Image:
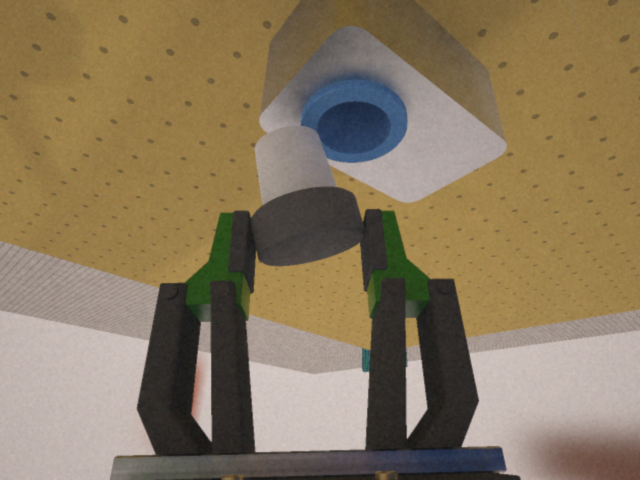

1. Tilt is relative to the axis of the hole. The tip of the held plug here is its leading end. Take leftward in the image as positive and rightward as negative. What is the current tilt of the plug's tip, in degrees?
16°
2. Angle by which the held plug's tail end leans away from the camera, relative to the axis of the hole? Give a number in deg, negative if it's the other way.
12
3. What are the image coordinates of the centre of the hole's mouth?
(353, 129)
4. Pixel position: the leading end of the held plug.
(287, 144)
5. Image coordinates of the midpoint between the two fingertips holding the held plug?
(308, 224)
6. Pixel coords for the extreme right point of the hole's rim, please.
(390, 131)
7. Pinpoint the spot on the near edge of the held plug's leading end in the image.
(286, 126)
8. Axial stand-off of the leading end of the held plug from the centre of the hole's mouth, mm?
8.2 mm
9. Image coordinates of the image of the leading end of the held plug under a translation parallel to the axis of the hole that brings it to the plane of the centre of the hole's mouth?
(288, 127)
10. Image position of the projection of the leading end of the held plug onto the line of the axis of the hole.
(353, 146)
